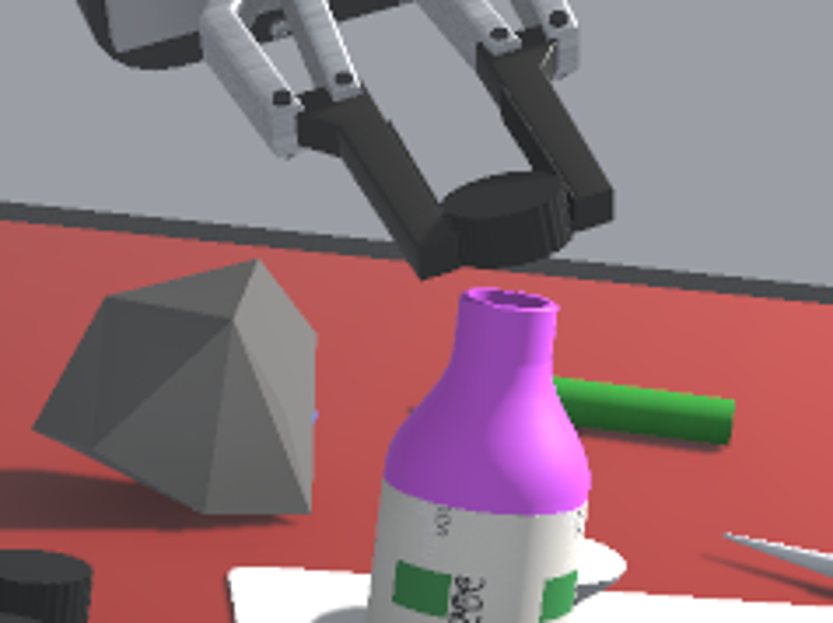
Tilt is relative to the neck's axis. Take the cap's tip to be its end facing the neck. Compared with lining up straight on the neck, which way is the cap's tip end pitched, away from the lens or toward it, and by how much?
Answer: Away from the lens, 12.9°
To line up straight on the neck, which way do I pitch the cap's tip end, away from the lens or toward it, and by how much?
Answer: Toward the lens, 12.9°
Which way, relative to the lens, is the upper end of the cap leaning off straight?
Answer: Toward the lens
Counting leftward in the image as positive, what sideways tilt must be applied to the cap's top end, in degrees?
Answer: -17.1°
